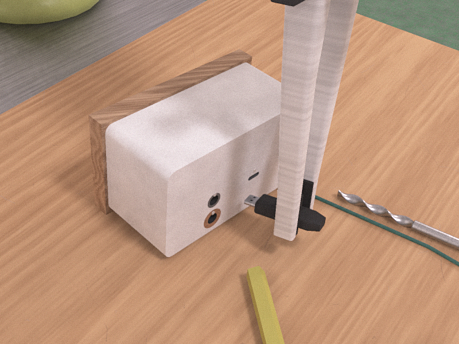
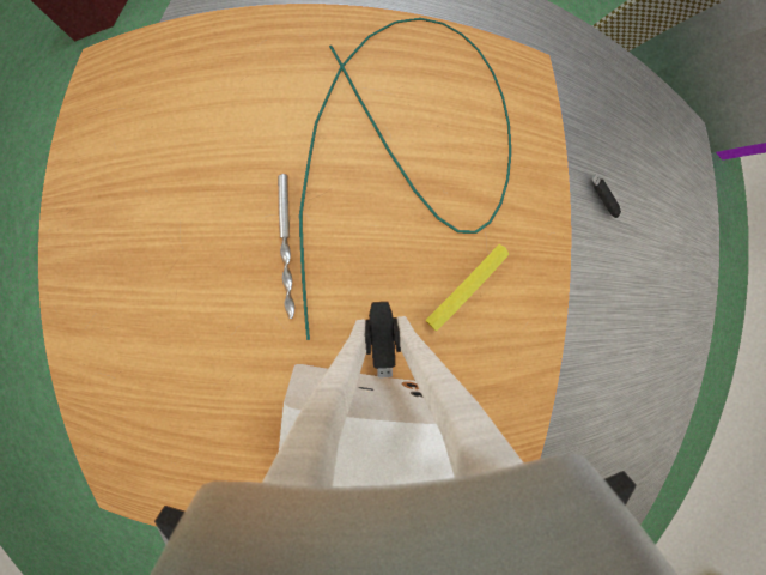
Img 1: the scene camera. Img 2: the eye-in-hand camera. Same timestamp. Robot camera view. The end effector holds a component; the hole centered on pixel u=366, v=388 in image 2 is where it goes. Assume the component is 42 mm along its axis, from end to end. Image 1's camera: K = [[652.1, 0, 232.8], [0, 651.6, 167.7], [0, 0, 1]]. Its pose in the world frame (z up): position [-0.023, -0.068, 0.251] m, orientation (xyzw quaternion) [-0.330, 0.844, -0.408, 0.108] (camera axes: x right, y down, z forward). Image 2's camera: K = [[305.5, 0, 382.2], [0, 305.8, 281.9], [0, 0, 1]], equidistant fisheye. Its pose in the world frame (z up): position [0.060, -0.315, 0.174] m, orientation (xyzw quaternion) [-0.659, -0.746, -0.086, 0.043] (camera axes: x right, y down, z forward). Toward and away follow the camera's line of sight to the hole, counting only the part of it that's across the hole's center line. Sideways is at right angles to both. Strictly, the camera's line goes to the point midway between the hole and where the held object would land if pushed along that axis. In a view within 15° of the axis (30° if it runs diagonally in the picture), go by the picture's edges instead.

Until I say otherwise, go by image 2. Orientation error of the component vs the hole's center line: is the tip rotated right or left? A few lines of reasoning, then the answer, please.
Tip at [385, 376]
30 mm back along its center line: [381, 325]
If it were straight, that would be at [396, 324]
The difference has a component of 14.7 px left
At about 1.89 px/mm, that's 14.7 / 1.89 = 7.8 mm
Its tail end leans asin(7.8 / 30) = 15° that way, so its tip points right
So: right

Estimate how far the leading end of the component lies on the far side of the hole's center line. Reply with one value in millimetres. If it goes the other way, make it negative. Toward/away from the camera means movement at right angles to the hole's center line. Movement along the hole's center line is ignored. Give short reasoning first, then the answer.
Image 2: tip at [385, 376], hole at [366, 388]
Image 1: tip at [247, 199], hole at [253, 176]
Let g be the gap along the axis, d the offset away from image 2's camera, and s the offset to the right in image 2
s ≈ 8.8 mm
In image 2 it looks 8.7 mm out along the axis: 0.93 g + 0.38 d - 0.01 s = 8.7
In image 1 it looks 11.8 mm across the axis (down is positive): 0.83 d + 0.56 s = 11.8
Solving: g = 6.1 mm, d = 8.3 mm
So: 8.3

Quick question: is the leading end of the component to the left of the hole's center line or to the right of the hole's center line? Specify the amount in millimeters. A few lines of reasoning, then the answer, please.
Tip at [385, 376], hole at [366, 388]
Gap along the axis ≈ 6.1 mm
Pushed straight in, it lands at [383, 386]
Its miss has a component of 16.2 px right
Scale that way ≈ 1.84 px/mm
Offset = 16.2 / 1.84 = 8.8 mm
So: right, 8.8 mm

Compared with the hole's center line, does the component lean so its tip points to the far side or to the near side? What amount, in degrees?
far side, 10°
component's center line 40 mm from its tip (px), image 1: [317, 222]
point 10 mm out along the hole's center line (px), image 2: [369, 371]
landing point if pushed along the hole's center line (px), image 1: [238, 192]

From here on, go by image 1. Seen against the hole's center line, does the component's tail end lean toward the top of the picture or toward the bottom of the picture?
up

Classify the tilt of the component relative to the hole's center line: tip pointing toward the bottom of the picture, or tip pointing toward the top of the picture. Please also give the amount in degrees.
down, 16°
